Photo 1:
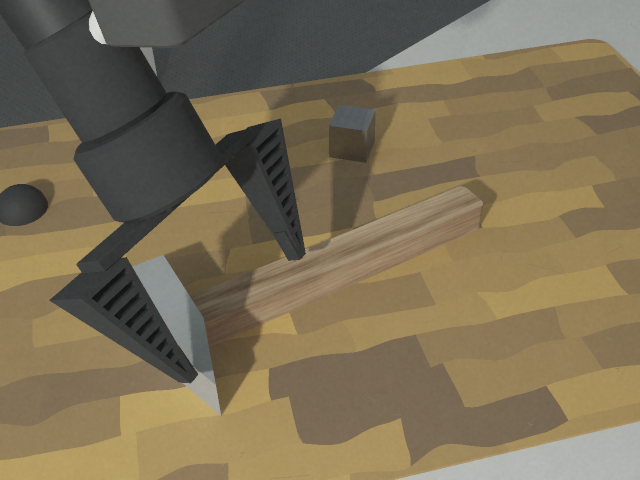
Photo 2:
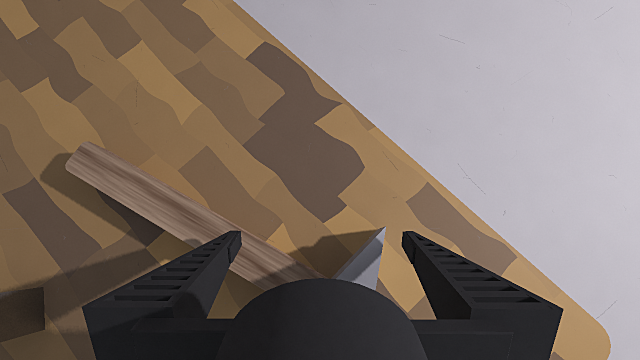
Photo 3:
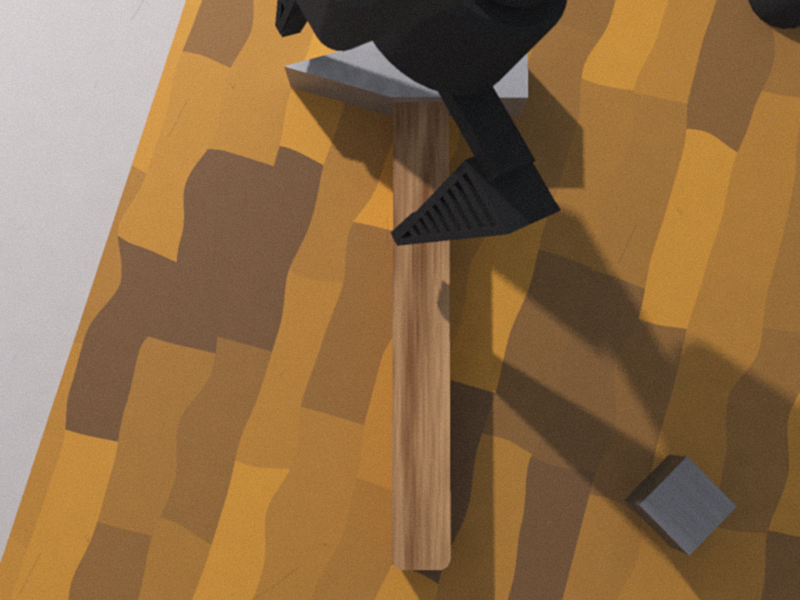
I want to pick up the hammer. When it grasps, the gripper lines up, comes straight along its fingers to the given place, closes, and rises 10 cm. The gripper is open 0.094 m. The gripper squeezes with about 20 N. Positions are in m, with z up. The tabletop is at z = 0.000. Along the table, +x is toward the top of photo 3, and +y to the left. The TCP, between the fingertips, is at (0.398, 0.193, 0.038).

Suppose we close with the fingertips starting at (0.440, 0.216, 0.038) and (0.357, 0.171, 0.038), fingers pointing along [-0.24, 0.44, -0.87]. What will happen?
The fingers miss it, and close on air.
